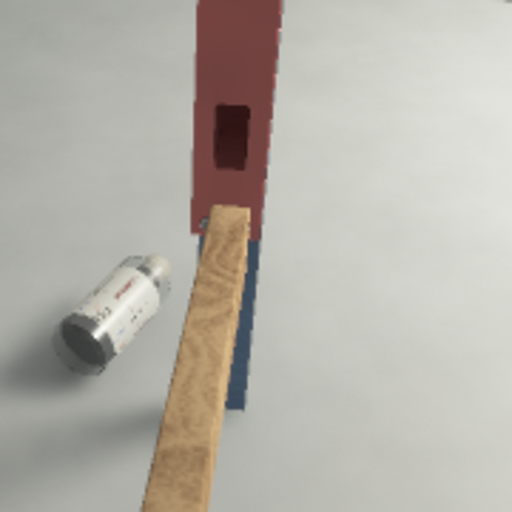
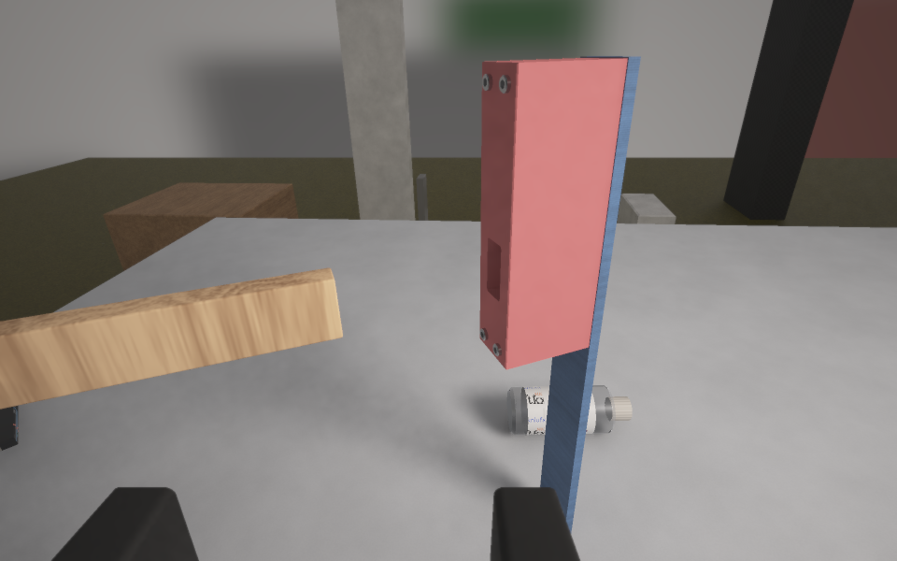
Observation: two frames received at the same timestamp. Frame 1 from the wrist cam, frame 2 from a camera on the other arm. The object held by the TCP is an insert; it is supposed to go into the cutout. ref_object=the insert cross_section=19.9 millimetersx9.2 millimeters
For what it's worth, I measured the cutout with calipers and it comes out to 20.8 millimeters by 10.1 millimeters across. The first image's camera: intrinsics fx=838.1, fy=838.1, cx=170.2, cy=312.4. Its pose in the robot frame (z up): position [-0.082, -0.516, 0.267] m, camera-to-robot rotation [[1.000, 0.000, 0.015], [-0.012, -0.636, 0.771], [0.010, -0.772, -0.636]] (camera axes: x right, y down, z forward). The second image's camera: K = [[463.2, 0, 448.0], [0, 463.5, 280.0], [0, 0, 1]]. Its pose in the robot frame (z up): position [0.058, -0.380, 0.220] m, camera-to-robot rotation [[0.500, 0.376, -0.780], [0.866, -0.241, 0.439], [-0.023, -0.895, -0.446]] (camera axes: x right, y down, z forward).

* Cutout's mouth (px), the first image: [230, 138]
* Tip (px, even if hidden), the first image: [228, 240]
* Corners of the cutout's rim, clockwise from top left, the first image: [215, 103], [250, 106], [245, 170], [212, 168]
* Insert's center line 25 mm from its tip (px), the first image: [216, 305]
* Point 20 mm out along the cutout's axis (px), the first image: [225, 172]
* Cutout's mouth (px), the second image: [493, 269]
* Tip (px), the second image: [337, 302]
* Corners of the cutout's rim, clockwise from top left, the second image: [487, 236], [501, 246], [499, 302], [486, 290]
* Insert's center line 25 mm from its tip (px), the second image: [248, 319]
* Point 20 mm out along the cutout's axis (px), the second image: [439, 280]
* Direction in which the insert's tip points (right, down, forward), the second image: [0.94, -0.17, 0.30]
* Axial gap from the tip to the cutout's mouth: 54.4 mm
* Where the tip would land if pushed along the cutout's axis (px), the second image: [498, 270]
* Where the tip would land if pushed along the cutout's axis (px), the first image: [244, 135]
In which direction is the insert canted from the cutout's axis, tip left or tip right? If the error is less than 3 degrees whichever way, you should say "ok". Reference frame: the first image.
ok
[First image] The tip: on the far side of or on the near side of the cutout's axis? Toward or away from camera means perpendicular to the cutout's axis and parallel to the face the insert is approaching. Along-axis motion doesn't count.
Near side
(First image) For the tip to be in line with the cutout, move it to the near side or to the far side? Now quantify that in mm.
Far side, 1.6 mm
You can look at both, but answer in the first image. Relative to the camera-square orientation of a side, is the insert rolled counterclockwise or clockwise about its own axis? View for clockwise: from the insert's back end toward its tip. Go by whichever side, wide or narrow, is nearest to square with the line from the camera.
Counterclockwise
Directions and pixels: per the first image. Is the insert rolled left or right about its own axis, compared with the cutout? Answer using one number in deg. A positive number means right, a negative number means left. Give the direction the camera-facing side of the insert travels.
0
